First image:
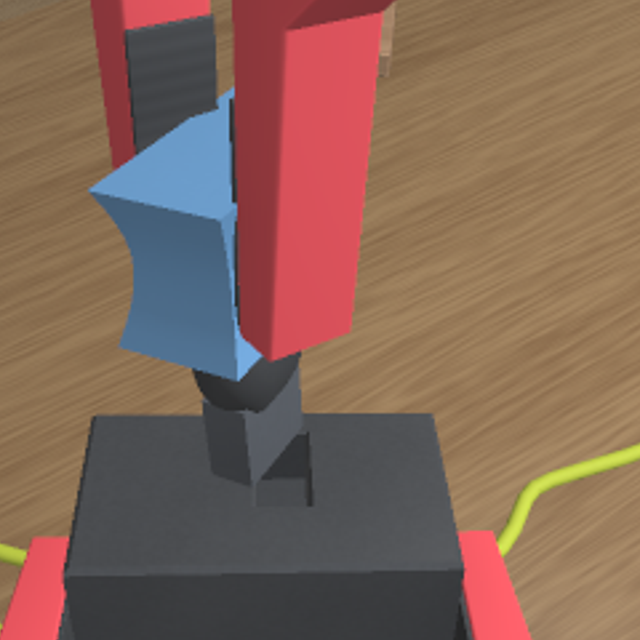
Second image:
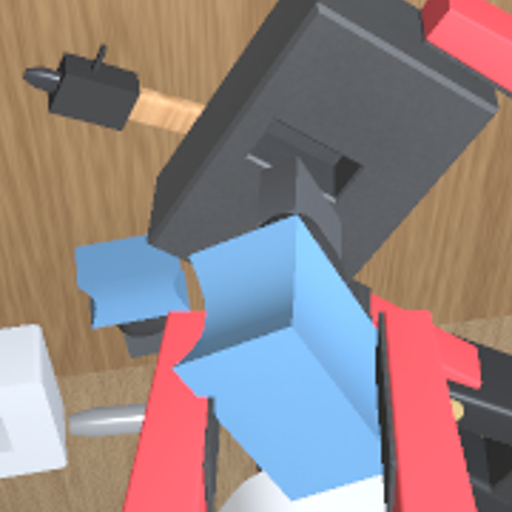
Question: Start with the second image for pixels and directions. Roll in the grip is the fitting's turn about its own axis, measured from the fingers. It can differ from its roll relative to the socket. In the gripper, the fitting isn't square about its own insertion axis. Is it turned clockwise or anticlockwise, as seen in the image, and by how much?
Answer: anticlockwise, 28°
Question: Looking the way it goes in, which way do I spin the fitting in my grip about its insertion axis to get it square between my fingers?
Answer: Clockwise
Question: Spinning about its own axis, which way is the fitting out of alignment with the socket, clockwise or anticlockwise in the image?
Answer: It's out clockwise.
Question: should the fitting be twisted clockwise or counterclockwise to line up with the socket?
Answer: counterclockwise
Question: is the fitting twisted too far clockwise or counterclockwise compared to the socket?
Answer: clockwise
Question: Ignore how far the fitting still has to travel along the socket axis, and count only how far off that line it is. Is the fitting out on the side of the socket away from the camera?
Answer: Yes
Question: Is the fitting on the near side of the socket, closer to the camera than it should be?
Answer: No
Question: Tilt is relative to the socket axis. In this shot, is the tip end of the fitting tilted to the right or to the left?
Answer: It's tilted to the right.
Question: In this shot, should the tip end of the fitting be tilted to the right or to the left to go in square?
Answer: It should be tilted to the left.
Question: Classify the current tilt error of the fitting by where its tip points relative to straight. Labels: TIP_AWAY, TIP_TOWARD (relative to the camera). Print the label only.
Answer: TIP_TOWARD
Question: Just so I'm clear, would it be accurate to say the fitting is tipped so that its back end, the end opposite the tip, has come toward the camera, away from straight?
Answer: No
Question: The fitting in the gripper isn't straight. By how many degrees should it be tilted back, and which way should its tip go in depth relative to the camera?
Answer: 3°, tip away from the camera
